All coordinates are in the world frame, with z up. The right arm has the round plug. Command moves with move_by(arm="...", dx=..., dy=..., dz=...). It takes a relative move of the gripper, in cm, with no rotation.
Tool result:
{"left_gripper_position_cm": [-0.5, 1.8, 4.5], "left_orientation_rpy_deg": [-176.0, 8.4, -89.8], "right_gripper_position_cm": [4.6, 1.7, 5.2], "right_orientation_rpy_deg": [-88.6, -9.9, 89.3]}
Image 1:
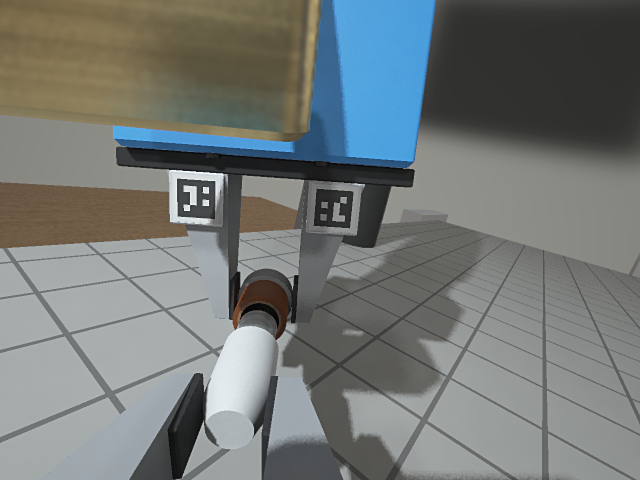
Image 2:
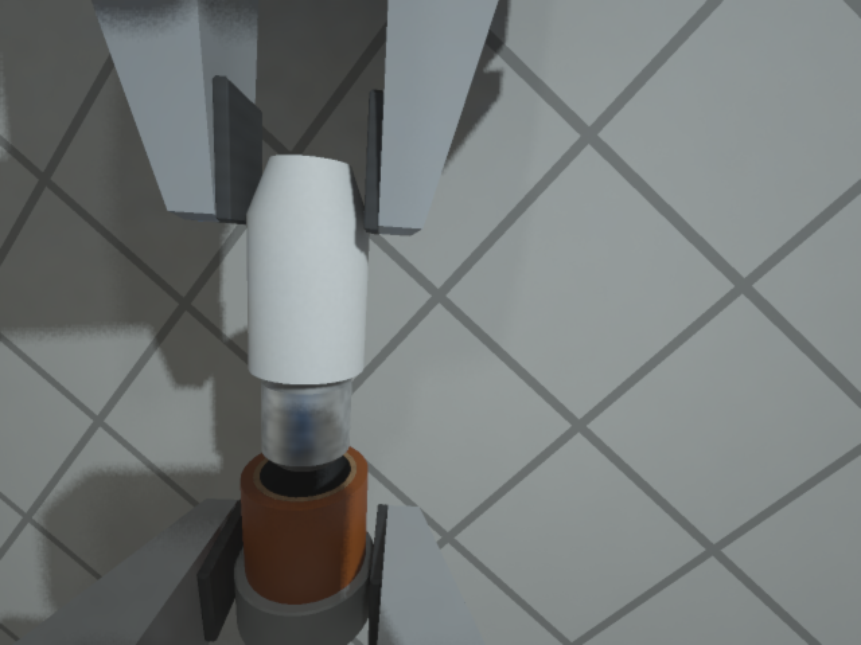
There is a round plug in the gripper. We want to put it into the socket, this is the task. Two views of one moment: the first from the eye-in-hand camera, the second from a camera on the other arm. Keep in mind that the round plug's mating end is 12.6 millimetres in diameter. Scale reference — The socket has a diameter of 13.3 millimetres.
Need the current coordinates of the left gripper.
[-0.5, 1.8, 4.5]

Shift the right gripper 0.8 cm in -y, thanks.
move_by(arm="right", dx=0.0, dy=-0.8, dz=0.0)
